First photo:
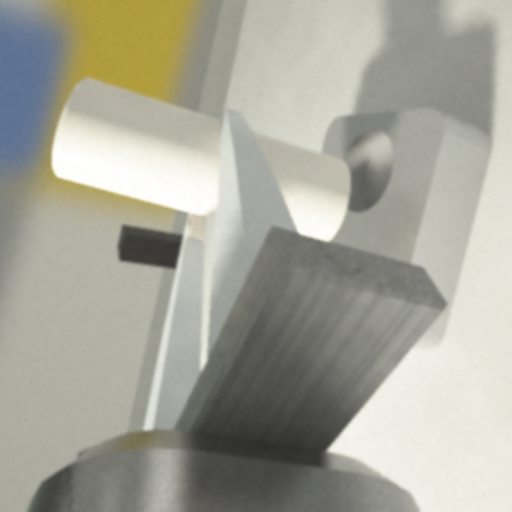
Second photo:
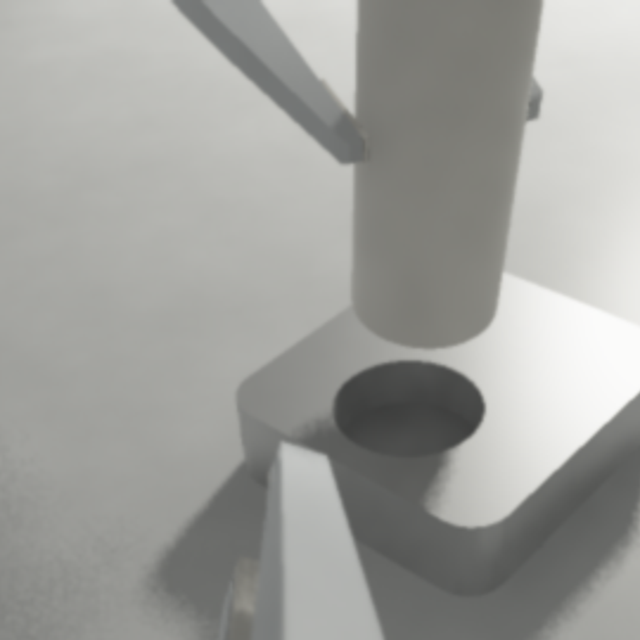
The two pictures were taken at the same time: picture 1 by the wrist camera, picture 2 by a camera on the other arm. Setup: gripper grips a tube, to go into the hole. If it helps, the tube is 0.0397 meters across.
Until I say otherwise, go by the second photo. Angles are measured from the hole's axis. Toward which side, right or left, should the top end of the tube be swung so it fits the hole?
left
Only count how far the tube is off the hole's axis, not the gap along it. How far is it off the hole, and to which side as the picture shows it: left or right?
4.2 mm to the right
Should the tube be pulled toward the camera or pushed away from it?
pulled
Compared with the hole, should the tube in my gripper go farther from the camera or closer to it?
It should go closer to the camera.
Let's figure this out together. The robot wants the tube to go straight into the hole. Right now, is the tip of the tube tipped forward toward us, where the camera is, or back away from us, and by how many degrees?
Back away from us, 6 degrees.
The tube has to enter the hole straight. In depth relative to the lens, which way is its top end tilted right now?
Toward the lens
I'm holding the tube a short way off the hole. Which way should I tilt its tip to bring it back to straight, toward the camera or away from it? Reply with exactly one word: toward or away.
toward
